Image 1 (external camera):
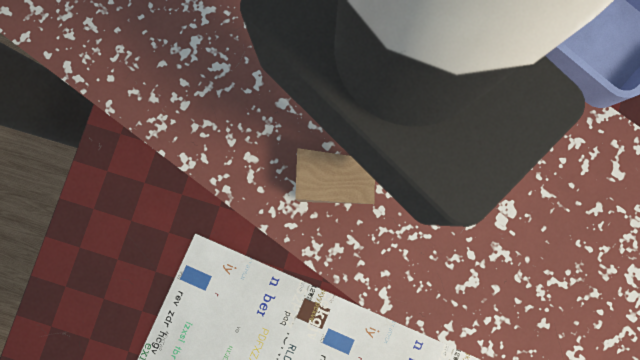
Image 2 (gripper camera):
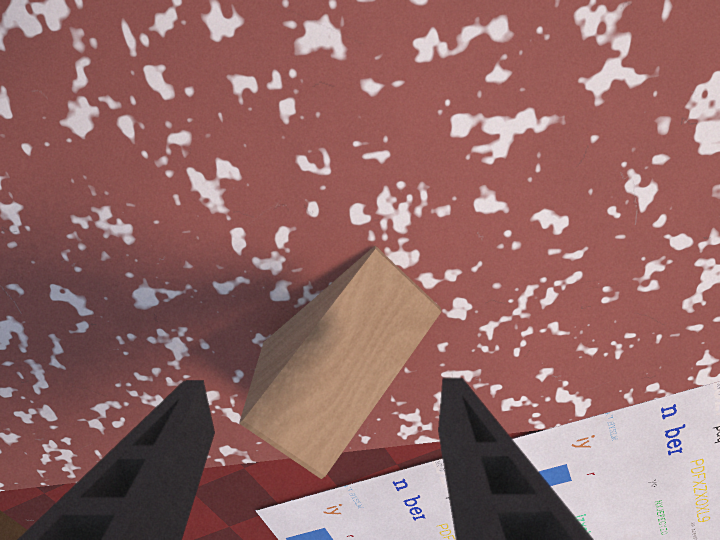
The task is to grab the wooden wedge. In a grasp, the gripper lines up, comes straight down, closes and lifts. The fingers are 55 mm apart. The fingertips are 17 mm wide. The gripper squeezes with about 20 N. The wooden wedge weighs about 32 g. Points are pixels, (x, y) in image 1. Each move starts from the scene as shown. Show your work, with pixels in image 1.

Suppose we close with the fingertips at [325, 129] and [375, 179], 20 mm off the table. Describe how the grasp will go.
Way in: clear.
The fingers overlap it by 5 mm from their tips.
They meet a corner or a slope.
That's too steep for friction to hold.
Answer: It slips out of the fingers as they lift.

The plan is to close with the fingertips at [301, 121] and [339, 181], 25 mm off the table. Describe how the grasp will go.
Way in: a finger hits the wooden wedge at [330, 187].
Answer: A finger hits the wooden wedge on the way in.
